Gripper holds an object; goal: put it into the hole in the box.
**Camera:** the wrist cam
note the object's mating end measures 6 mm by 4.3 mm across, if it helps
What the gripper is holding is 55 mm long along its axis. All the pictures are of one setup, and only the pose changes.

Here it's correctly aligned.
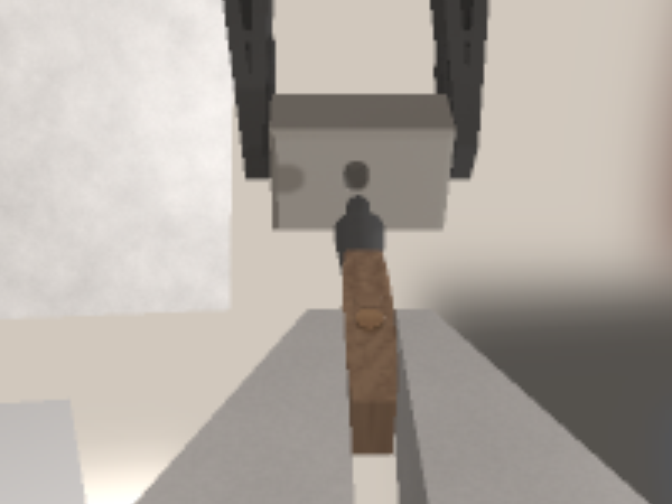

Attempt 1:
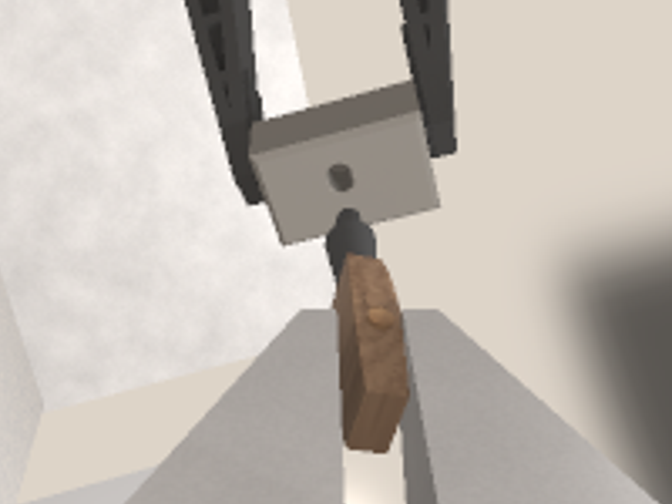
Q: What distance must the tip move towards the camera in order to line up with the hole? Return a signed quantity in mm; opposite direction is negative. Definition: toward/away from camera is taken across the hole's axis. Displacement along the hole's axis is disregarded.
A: -1.4
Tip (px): (346, 219)
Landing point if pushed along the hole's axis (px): (343, 172)

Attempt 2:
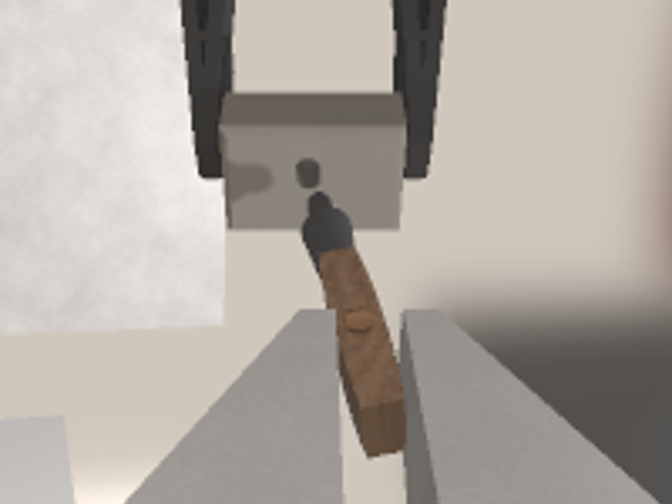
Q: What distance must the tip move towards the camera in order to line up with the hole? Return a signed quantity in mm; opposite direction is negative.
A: 0.2
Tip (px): (318, 203)
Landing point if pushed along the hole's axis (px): (318, 175)

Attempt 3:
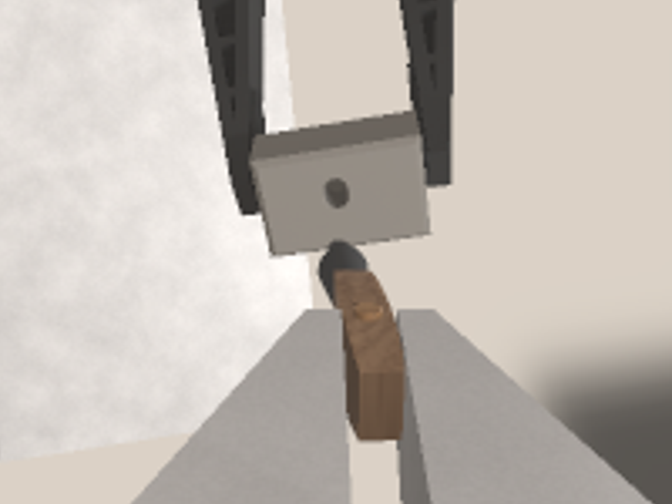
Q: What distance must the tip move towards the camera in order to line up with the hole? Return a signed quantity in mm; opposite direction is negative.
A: 3.2
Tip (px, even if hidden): (338, 252)
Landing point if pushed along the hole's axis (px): (338, 208)

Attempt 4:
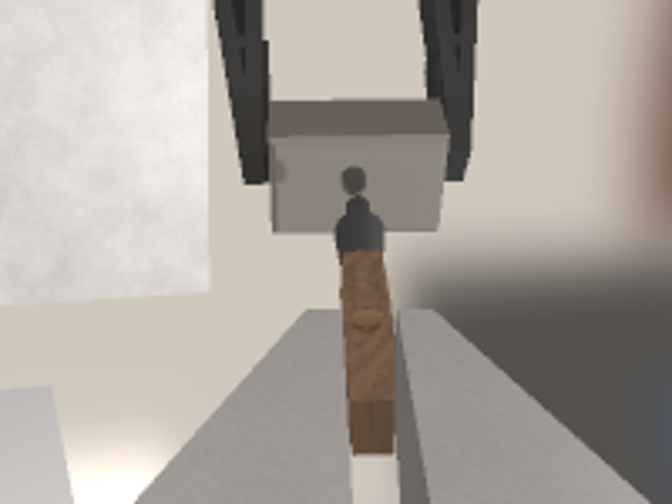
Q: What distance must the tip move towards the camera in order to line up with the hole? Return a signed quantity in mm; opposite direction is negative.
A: -3.0
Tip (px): (357, 207)
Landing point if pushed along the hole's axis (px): (352, 167)
